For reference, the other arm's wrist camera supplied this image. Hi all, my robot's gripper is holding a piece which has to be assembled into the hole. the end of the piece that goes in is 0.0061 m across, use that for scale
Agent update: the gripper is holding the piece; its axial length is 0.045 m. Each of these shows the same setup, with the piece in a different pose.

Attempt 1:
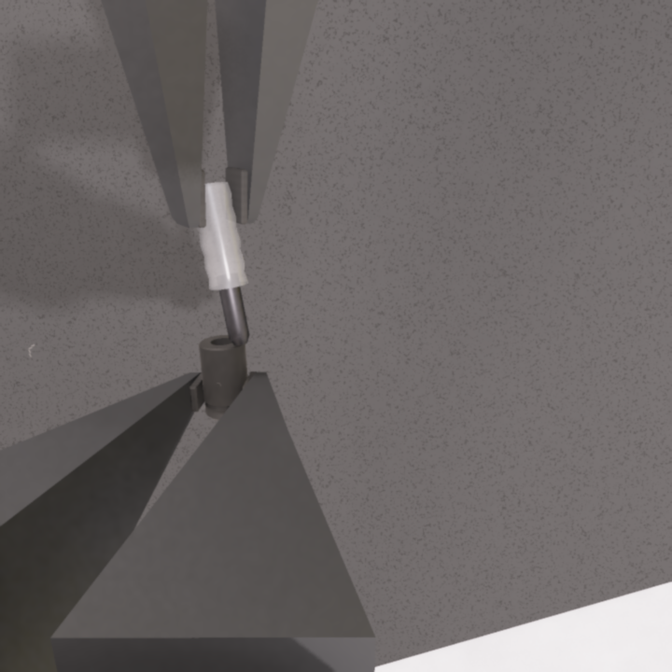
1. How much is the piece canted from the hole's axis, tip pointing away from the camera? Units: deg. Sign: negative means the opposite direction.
-5
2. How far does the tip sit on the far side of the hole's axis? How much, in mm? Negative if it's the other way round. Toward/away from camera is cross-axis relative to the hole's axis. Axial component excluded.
-6

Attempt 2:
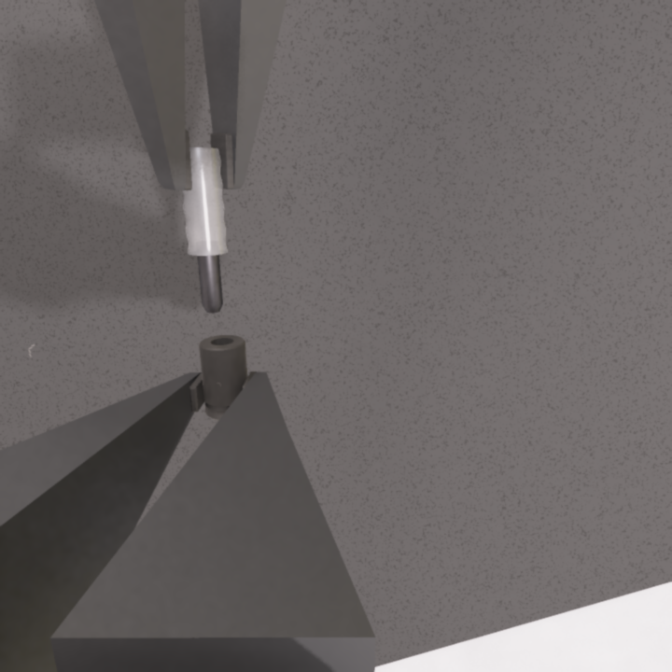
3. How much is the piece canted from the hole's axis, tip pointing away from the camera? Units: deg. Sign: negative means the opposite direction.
0
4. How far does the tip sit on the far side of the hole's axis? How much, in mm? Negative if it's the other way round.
0

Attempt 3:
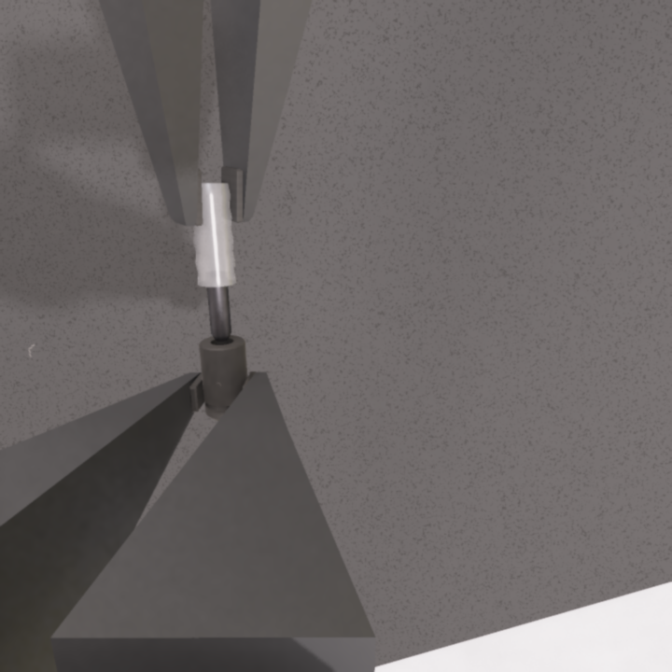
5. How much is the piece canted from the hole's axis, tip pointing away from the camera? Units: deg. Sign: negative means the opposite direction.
0
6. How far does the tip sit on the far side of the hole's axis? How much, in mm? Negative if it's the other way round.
0

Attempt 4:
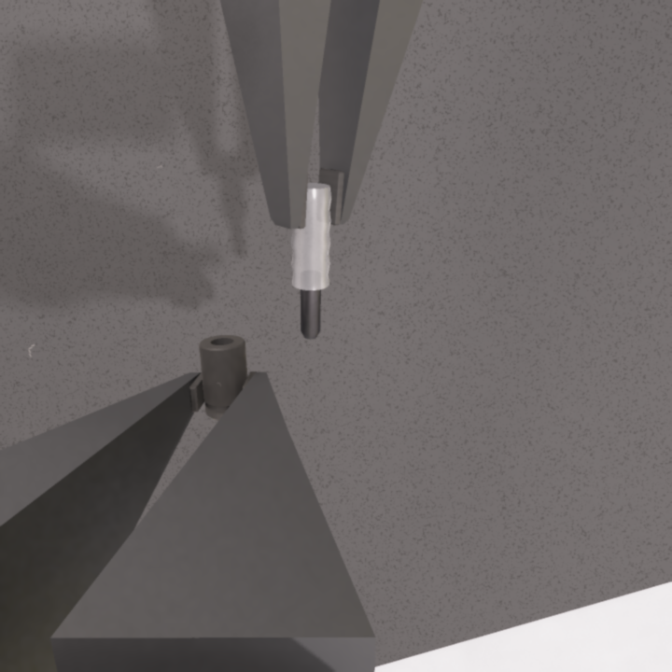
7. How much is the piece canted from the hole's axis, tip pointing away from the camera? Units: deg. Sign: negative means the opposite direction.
+8
